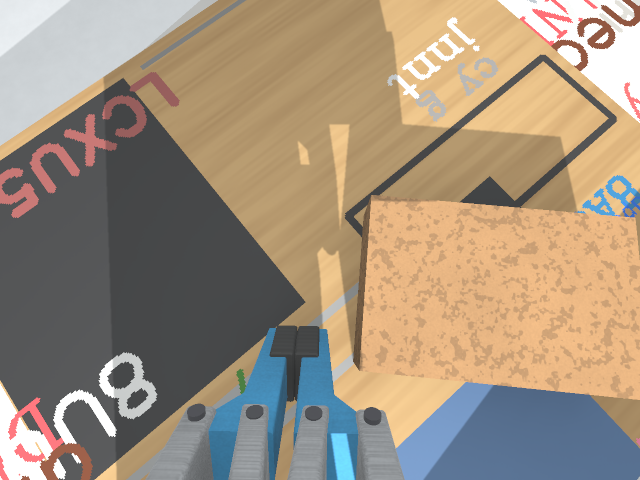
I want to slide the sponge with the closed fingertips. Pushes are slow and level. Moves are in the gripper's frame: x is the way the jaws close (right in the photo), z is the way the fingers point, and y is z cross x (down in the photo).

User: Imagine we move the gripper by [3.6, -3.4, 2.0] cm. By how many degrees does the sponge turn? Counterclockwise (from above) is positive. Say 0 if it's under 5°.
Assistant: -15

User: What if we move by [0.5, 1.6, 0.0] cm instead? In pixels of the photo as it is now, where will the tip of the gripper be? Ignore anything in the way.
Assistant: [310, 382]
